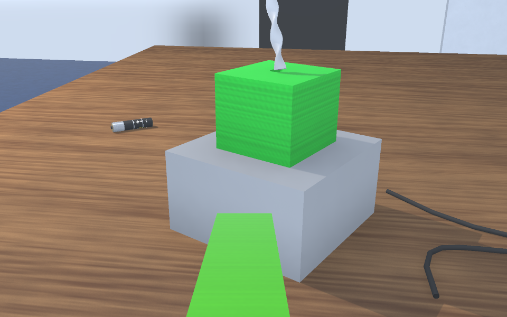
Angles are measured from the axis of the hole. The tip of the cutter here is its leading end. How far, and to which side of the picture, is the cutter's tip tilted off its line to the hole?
9° to the right
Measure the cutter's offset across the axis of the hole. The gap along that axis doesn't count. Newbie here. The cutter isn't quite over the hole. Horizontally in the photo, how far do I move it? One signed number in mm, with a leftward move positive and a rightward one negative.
+2.5 mm
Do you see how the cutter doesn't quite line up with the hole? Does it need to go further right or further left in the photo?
It needs to go further left.
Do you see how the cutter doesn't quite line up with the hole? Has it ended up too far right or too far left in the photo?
It's ended up too far right.
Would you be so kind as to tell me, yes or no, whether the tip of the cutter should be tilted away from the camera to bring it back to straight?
Yes
